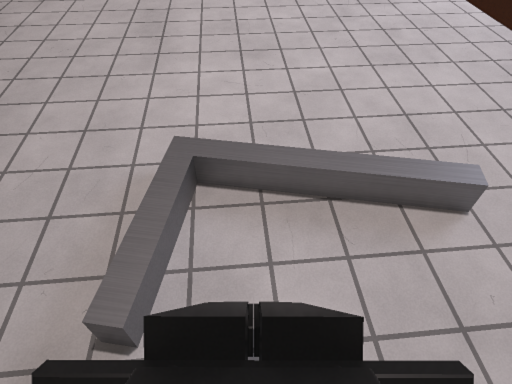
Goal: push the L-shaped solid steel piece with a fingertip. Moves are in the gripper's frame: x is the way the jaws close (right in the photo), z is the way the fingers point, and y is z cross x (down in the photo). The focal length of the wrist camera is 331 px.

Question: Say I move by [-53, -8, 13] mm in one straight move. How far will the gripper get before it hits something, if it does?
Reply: About 35 mm

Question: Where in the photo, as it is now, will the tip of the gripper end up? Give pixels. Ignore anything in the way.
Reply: [122, 281]

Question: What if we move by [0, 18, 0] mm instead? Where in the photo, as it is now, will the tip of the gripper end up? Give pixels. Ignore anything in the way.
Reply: [253, 364]
